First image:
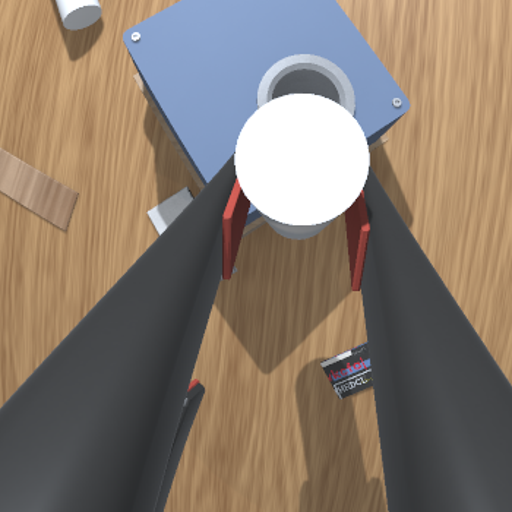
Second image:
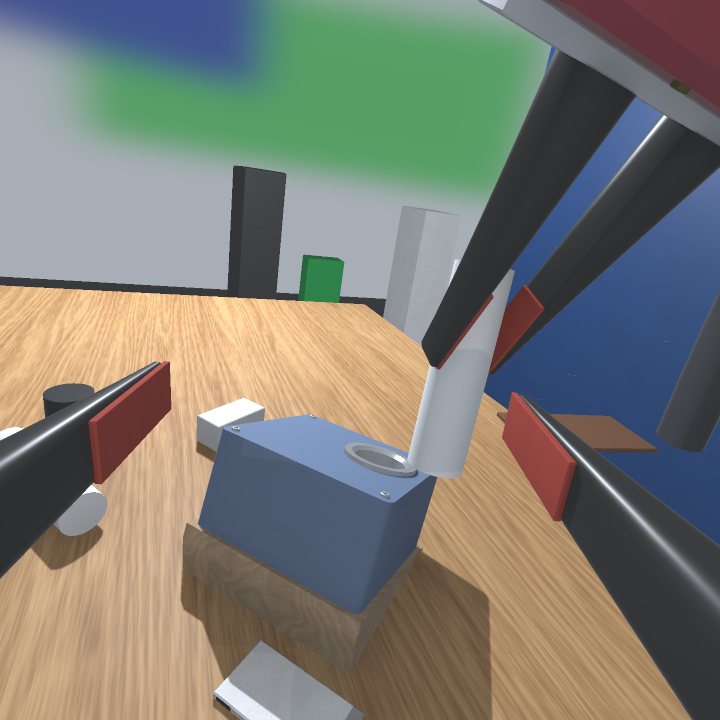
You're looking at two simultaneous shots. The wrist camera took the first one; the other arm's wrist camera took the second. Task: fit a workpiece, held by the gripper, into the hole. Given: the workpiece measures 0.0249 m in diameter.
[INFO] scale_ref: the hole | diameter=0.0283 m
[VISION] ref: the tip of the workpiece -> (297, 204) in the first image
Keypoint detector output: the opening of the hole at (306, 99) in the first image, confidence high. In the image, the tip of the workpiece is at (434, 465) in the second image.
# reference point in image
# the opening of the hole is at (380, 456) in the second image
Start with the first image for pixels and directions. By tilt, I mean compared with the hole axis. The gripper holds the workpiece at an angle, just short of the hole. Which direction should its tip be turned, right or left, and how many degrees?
Left, 6 degrees
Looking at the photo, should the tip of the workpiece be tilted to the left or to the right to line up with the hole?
To the left.
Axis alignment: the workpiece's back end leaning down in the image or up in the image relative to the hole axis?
down
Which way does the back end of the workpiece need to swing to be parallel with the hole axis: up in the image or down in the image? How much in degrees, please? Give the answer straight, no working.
up, 2 degrees
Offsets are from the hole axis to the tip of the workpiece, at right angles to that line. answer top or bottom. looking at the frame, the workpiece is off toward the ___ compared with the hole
bottom
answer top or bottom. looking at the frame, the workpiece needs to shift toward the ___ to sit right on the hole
top
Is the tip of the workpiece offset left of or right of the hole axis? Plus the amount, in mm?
left, 4.6 mm
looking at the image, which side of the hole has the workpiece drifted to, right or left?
left
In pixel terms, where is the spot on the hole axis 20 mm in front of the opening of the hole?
(313, 81)
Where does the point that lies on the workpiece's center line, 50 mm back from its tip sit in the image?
(299, 186)
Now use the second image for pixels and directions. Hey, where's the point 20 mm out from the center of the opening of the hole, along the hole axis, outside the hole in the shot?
(391, 421)
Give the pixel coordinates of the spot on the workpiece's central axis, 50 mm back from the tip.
(461, 358)
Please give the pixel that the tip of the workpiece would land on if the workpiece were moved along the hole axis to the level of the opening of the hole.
(425, 494)
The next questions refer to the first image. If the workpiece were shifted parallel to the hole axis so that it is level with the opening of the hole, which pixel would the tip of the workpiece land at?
(294, 209)
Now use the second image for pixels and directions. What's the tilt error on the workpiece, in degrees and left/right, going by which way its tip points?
3° right
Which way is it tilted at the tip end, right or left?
right
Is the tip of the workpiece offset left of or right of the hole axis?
right
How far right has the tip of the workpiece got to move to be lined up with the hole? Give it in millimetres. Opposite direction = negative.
-26.2
